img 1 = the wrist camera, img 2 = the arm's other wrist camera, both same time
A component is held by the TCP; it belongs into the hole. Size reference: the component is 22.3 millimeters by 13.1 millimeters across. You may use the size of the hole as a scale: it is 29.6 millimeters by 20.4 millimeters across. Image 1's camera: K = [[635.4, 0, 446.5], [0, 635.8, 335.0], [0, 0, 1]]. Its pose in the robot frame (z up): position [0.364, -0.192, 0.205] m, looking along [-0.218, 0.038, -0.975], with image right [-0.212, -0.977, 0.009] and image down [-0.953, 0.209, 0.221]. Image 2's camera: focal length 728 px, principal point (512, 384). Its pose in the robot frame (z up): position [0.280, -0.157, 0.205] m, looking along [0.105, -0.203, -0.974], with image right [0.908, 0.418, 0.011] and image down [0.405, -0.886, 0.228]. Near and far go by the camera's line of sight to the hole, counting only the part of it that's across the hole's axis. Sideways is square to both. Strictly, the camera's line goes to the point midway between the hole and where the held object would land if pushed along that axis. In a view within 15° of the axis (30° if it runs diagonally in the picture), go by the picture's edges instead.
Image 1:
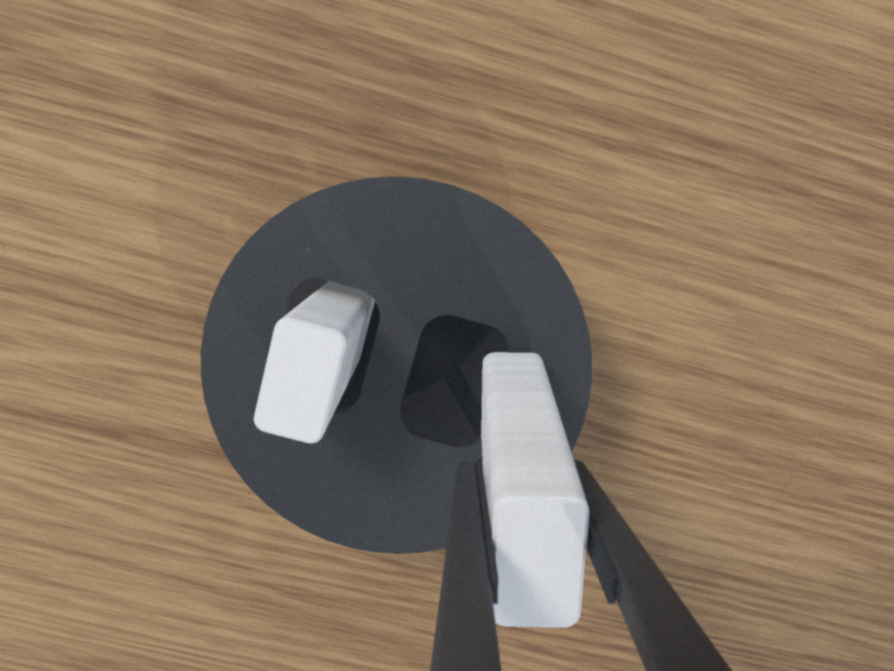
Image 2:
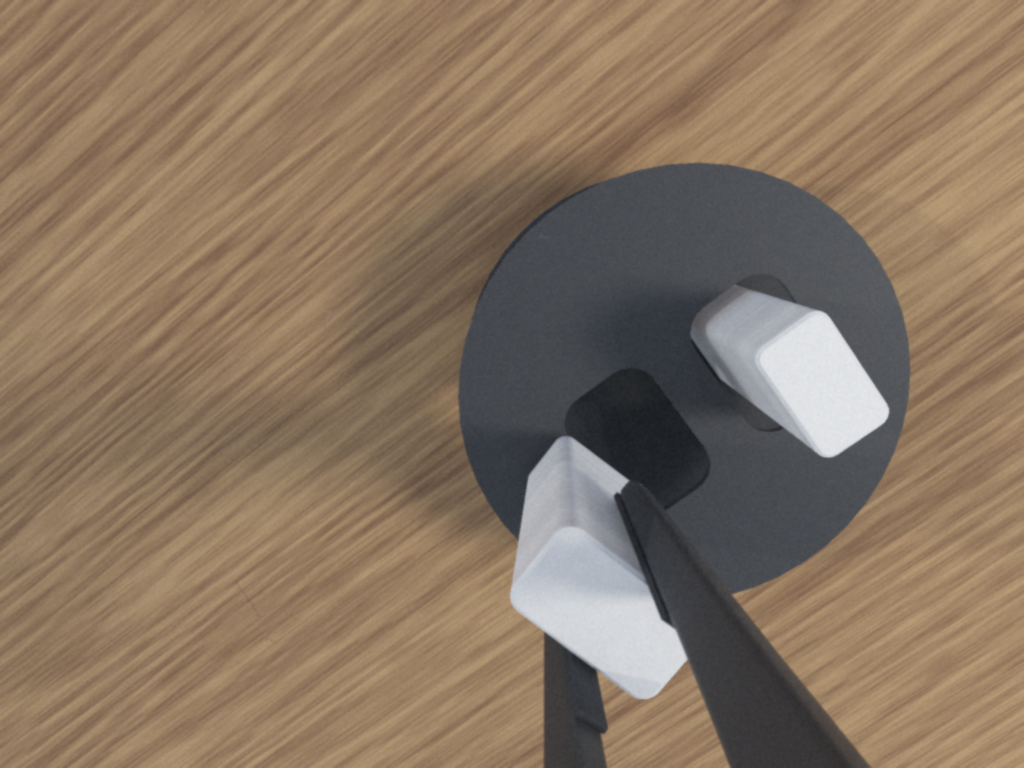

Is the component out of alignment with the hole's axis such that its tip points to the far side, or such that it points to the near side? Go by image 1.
near side
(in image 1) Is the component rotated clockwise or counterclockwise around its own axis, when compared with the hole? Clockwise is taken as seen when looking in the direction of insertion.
counterclockwise
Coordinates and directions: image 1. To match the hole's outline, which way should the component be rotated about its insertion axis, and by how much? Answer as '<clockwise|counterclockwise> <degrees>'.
clockwise 16
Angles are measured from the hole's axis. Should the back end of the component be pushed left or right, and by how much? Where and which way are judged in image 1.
Right, 3°
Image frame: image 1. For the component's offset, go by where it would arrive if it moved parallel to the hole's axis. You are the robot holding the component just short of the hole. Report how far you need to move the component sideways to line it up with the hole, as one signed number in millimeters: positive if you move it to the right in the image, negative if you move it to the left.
-12 mm
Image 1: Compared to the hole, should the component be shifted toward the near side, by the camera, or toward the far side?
Toward the near side, 5 mm.
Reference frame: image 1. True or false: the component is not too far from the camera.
False
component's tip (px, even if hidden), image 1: (511, 398)
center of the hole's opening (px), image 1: (453, 382)
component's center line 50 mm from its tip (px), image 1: (534, 542)
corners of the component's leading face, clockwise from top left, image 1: (485, 353), (540, 354), (536, 441), (483, 440)
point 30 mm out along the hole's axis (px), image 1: (457, 431)
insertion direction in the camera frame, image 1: [-0.01, -0.22, 0.98]
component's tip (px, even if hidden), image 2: (588, 490)
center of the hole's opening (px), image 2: (638, 444)
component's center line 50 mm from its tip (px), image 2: (604, 597)
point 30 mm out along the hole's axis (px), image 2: (672, 503)
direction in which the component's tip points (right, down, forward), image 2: [0.06, -0.13, 0.99]
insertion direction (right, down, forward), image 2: [-0.01, -0.23, 0.97]
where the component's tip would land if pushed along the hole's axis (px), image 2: (586, 485)
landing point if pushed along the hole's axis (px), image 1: (510, 394)
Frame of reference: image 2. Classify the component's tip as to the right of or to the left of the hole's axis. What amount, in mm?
left, 13 mm
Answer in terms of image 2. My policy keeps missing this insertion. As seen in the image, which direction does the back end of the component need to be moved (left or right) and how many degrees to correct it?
Right, 2 degrees
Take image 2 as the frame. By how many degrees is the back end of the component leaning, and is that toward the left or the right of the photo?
2°, toward the left.
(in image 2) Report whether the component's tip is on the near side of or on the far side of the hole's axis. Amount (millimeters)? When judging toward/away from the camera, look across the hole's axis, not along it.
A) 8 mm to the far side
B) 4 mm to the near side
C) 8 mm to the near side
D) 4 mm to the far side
D
